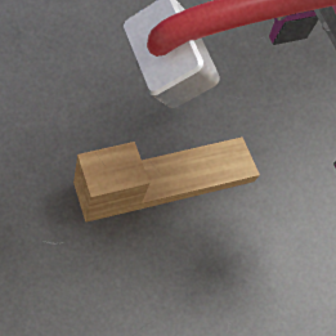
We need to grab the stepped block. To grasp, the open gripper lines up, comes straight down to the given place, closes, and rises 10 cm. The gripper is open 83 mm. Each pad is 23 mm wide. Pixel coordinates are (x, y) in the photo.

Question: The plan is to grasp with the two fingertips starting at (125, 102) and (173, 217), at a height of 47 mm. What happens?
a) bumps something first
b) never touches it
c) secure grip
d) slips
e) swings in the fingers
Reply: b
